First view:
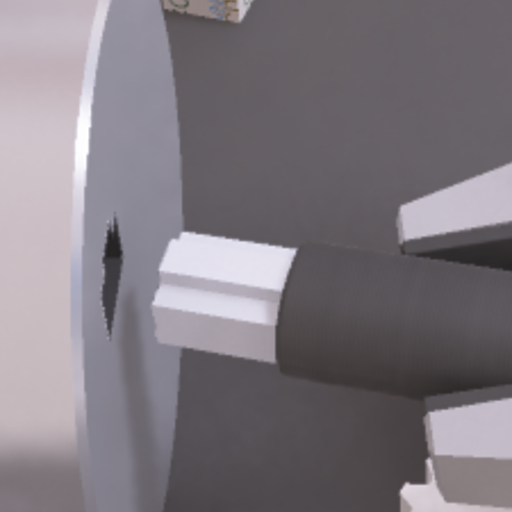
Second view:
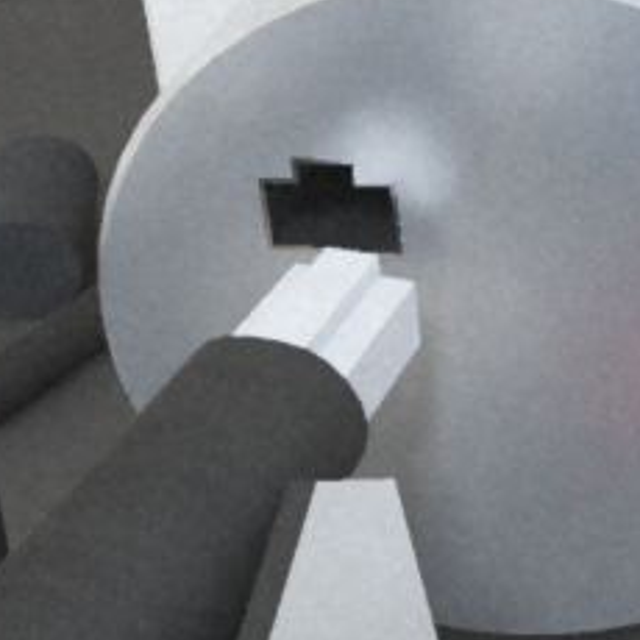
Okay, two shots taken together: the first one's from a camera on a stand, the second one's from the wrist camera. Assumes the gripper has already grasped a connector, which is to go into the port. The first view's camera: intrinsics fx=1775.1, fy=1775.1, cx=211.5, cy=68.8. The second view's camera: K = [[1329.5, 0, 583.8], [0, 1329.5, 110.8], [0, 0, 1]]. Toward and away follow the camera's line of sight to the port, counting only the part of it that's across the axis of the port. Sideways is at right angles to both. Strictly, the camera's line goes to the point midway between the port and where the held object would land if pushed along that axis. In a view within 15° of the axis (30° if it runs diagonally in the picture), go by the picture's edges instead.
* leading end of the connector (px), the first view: [168, 286]
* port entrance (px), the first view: [112, 275]
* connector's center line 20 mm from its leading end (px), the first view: [335, 314]
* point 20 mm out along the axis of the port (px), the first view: [287, 276]
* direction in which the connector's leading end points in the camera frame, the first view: [-0.95, -0.13, 0.27]
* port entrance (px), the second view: [330, 216]
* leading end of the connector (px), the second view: [359, 301]
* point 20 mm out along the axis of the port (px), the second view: [267, 346]
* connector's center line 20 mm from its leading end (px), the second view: [248, 444]
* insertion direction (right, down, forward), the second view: [0.08, -0.45, 0.89]
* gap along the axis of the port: 5.6 mm
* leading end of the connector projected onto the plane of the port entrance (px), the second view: [373, 267]
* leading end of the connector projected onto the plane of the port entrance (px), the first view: [121, 286]
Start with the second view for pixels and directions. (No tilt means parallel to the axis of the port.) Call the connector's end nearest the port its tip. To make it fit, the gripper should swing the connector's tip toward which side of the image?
Left
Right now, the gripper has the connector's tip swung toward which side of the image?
Right
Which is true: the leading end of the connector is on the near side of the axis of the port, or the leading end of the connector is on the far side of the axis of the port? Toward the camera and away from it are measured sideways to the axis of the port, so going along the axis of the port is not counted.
far side
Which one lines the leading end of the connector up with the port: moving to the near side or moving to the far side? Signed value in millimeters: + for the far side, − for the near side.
-3.5
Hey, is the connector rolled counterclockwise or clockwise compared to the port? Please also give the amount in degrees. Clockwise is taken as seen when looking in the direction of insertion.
0.0°
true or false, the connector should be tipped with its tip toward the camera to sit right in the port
false
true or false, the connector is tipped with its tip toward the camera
true
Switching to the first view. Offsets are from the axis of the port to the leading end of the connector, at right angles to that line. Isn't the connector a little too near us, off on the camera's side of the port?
No
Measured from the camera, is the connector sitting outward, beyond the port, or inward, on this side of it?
Outward
